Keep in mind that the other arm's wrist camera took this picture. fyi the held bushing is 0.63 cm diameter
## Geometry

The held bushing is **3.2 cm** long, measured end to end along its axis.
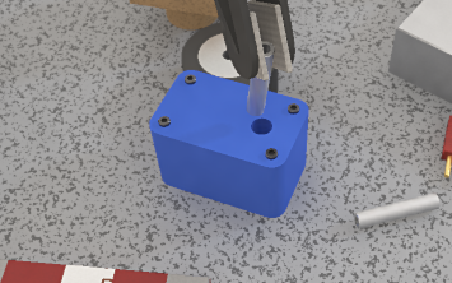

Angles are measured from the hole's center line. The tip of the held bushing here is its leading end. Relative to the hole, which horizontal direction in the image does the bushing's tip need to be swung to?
Right
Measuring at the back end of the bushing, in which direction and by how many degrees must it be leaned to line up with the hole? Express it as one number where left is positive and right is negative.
+7°
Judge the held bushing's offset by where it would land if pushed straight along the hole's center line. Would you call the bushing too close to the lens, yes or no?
No
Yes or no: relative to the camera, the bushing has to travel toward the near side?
Yes
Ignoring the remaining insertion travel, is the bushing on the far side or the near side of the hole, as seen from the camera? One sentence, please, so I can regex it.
It is on the far side.
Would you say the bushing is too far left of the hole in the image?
Yes
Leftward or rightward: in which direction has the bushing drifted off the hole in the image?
Leftward
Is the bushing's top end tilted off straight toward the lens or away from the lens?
Toward the lens, 6 degrees.
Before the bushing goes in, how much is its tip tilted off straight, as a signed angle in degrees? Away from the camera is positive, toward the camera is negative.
+6°
